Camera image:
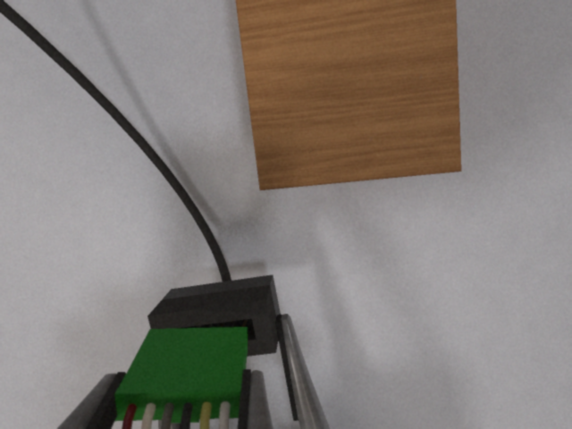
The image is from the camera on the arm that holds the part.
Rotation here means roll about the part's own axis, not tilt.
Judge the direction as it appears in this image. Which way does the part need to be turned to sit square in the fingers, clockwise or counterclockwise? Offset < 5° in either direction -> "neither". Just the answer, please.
neither

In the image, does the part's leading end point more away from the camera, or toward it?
away
